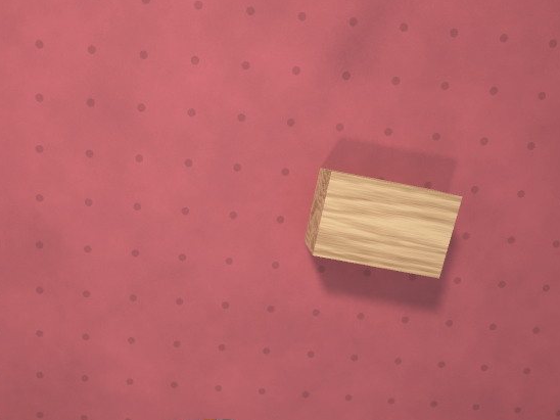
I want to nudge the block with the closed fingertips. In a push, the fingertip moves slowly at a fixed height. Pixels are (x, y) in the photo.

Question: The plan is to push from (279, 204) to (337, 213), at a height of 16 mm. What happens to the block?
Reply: It slides along with almost no turn.
